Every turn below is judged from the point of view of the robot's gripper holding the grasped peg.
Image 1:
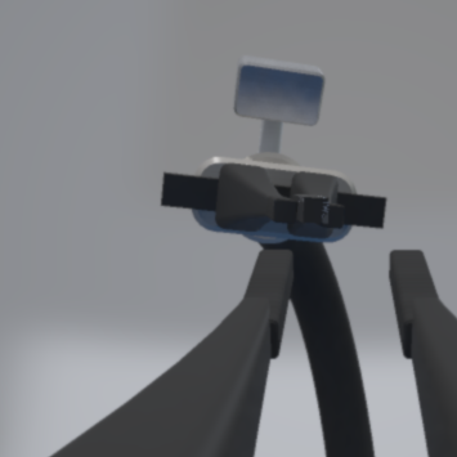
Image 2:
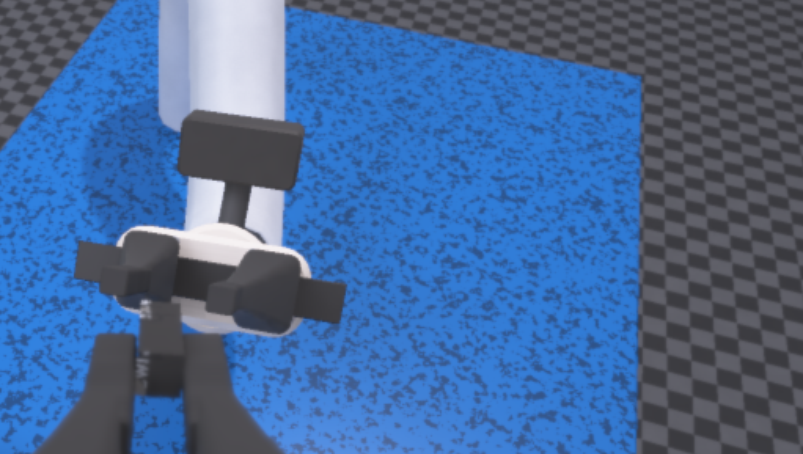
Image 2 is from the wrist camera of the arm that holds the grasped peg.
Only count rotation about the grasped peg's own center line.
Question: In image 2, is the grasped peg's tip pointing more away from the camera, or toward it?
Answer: away

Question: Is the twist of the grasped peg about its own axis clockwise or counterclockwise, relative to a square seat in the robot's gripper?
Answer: clockwise
